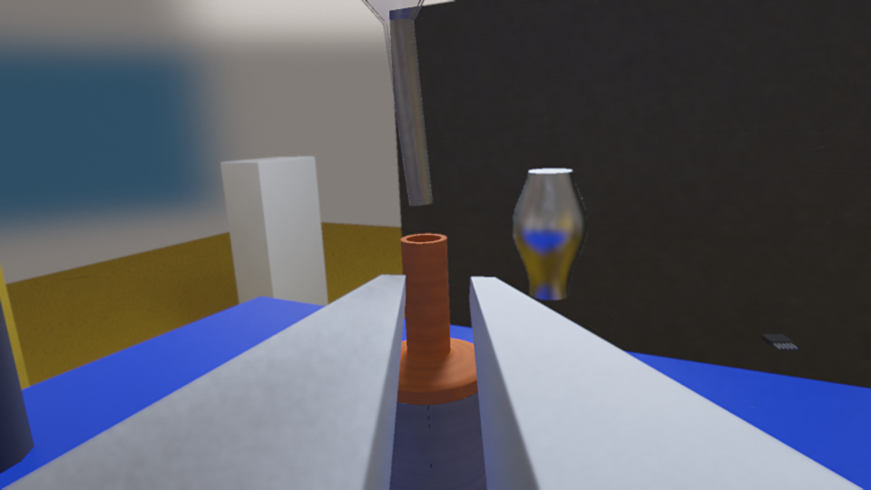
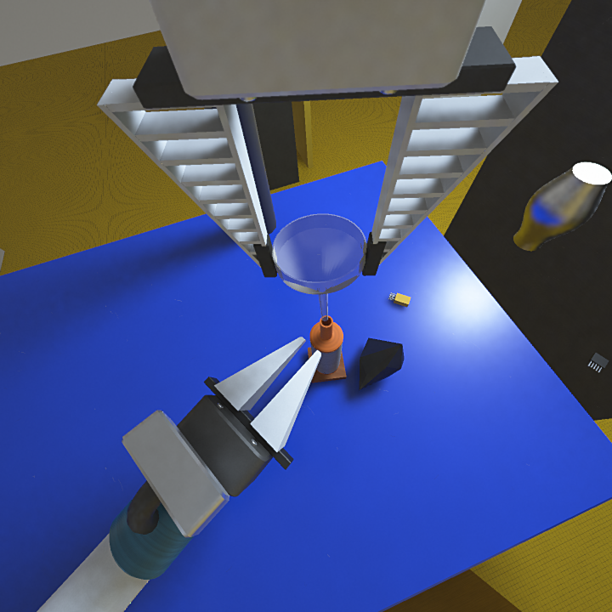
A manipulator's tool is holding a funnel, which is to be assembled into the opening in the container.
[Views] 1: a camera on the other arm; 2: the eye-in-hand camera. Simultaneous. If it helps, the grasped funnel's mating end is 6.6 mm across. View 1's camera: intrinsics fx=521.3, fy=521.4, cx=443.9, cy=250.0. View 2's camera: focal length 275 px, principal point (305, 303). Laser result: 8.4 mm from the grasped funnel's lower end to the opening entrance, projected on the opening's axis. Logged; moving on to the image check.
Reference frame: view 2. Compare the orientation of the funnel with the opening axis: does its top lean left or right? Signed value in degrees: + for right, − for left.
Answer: -2
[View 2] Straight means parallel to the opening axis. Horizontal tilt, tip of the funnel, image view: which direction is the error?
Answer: Right
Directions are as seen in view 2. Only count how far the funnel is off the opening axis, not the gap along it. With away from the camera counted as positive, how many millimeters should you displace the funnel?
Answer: 1.2 mm
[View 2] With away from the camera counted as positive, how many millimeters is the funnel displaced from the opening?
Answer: -1.2 mm
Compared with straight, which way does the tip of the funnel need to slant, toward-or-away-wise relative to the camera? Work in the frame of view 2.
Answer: Away from the camera
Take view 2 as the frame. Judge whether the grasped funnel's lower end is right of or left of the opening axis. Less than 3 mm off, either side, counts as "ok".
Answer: ok
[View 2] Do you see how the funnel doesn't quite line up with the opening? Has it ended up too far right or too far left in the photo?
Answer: It's ended up too far left.
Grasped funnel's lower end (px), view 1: (421, 204)
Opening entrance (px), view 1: (423, 238)
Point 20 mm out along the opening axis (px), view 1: (419, 151)
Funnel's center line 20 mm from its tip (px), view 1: (409, 114)
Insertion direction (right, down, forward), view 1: [0.04, 0.97, 0.23]
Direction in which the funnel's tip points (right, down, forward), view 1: [0.12, 0.97, 0.20]
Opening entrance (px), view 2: (326, 321)
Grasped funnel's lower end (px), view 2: (324, 318)
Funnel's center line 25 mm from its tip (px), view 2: (323, 300)
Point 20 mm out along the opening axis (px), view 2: (326, 310)
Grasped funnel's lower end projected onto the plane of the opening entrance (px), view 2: (324, 322)
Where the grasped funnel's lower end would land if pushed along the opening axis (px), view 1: (422, 239)
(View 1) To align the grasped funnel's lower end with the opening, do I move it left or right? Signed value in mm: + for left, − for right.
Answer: -0.2
